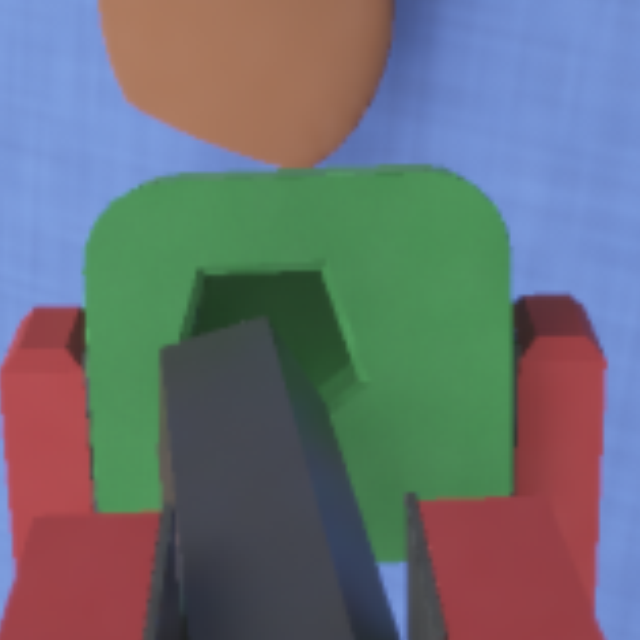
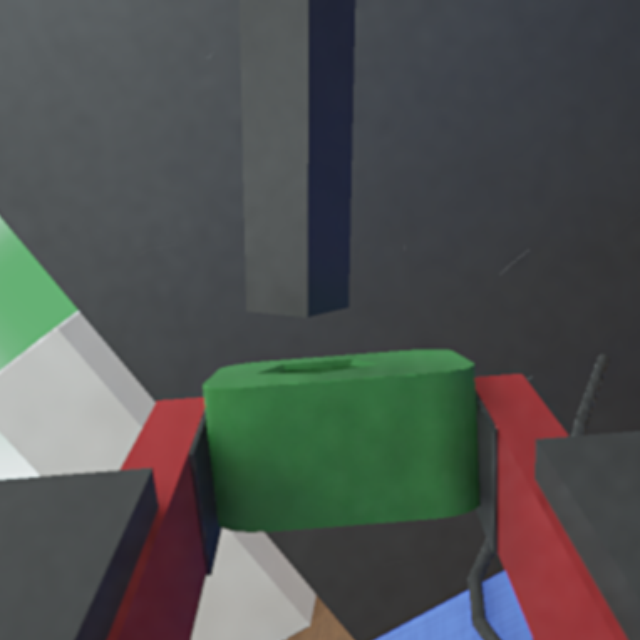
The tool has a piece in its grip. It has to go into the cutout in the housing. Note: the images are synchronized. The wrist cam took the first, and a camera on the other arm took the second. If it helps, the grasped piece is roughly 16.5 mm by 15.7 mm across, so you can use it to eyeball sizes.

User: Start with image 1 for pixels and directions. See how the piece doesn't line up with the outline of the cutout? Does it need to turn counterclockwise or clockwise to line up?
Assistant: clockwise

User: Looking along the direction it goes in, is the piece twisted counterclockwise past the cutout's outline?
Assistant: Yes.

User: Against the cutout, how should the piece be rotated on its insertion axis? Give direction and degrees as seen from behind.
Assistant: Clockwise 14°

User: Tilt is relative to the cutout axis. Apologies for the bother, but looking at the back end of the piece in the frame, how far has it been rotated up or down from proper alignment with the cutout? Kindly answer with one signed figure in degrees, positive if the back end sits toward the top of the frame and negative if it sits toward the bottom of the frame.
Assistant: -9°

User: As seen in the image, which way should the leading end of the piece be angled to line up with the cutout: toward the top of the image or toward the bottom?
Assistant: bottom

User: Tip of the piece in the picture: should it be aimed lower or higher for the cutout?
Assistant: lower

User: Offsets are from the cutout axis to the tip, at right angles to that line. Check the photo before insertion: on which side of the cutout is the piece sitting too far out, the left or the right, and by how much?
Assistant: The left, 3 mm

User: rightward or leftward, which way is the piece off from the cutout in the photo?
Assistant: leftward

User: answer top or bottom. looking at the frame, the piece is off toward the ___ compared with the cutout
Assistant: bottom

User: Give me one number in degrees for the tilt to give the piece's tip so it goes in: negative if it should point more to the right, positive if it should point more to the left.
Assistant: -6°
